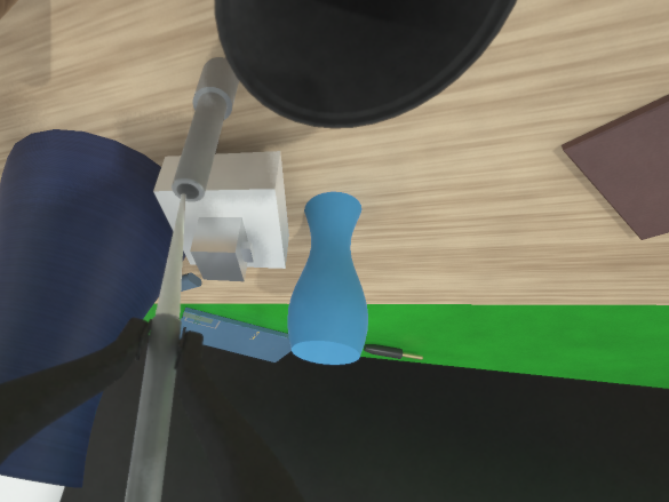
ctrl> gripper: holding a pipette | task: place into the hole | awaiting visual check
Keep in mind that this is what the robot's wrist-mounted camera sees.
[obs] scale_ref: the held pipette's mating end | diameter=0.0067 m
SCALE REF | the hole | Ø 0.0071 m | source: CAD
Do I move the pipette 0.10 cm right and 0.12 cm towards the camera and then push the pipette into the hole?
No. Swing the pipette's tail end 7° left and 4° towards the camera, pivoting on its leading end. Then make that move, and guide it straight in.
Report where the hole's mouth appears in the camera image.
(187, 191)
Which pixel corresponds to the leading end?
(183, 194)
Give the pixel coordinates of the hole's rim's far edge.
(185, 198)
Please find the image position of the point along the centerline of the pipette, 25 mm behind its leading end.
(174, 267)
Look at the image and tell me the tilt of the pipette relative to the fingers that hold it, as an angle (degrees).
55
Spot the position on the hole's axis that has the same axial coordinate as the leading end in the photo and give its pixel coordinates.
(187, 193)
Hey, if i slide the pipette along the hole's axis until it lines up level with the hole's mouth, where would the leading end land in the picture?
(184, 192)
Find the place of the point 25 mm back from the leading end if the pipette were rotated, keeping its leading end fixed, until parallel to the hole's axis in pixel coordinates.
(164, 262)
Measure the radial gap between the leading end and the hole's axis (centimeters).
0.16
